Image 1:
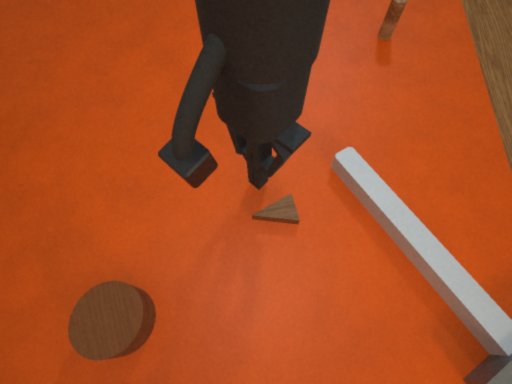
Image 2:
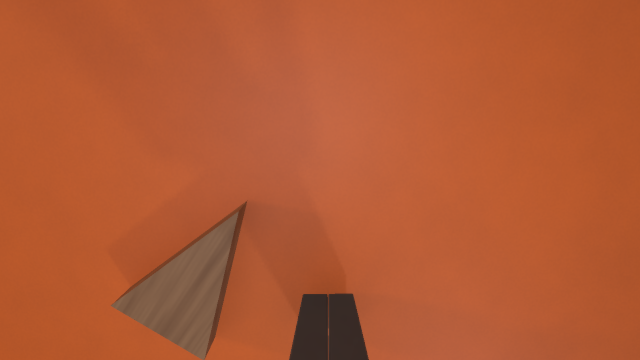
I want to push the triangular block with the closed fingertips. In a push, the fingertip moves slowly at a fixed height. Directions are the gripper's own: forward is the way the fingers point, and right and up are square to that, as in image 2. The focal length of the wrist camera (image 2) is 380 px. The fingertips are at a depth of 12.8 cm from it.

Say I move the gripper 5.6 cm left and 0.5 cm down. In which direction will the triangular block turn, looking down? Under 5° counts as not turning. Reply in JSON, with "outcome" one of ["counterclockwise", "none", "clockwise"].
{"outcome": "clockwise"}
